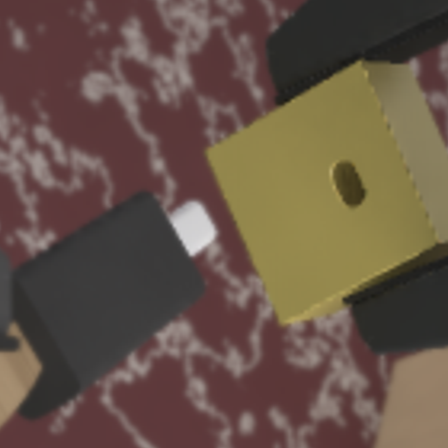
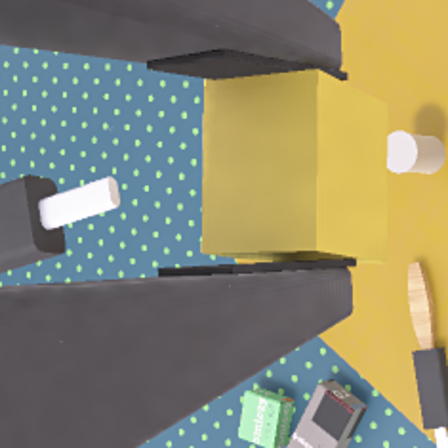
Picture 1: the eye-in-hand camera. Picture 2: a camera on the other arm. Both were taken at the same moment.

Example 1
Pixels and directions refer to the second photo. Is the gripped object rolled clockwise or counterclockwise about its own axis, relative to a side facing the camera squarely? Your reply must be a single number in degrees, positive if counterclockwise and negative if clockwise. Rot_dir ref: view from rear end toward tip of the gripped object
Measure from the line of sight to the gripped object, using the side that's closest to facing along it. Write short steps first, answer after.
Across its tip, its midline runs from [111, 176] to [116, 206]
Square to the camera, that would run from [108, 176] to [119, 206]
So it's rolled about 19° counterclockwise
=> 19

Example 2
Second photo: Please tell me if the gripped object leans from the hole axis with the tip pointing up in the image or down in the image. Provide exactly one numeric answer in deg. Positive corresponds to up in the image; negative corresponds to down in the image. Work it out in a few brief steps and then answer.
Tip at [113, 191]
10 mm back along its center line: [59, 209]
If it were straight, that would be at [57, 194]
The difference has a component of 15.4 px down in the image
At about 6.86 px/mm, that's 15.4 / 6.86 = 2.2 mm
Its rear end leans asin(2.2 / 10) = 13° that way, so its tip points up in the image
=> 13

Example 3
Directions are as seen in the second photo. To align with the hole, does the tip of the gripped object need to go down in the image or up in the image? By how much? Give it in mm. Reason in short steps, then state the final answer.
Tip at [113, 191], hole at [230, 176]
Gap along the axis ≈ 23.8 mm
Pushed straight in, it lands at [259, 184]
Its miss has a component of 9.1 px down in the image
Scale that way ≈ 7.58 px/mm
Offset = 9.1 / 7.58 = 1.2 mm
=> up, 1.2 mm

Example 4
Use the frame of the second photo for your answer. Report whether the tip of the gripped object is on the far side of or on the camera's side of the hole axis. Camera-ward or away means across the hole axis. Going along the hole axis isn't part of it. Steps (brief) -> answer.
The second photo: tip at [113, 191], hole at [230, 176]
The first photo: tip at [200, 221], hole at [347, 183]
Let g be the gap along the axis, d the offset away from the second photo's camera, and s the offset downward in the second photo
s ≈ 1.2 mm
In the second photo it looks 16.7 mm out along the axis: 0.86 g - 0.51 d = 16.7
In the first photo it looks 15.1 mm out along the axis: 0.37 g + 0.9 d - 0.24 s = 15.1
Solving: g = 23.8 mm, d = 7.3 mm
=> far side

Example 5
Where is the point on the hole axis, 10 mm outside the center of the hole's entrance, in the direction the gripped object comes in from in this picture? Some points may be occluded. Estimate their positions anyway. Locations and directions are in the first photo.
[312, 185]

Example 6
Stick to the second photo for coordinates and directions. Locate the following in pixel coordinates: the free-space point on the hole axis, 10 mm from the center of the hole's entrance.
[165, 180]

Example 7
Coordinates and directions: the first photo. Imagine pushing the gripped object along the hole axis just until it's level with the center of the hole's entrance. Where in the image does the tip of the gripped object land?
[292, 214]

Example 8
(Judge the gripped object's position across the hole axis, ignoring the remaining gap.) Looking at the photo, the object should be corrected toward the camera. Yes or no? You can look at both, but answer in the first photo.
Yes
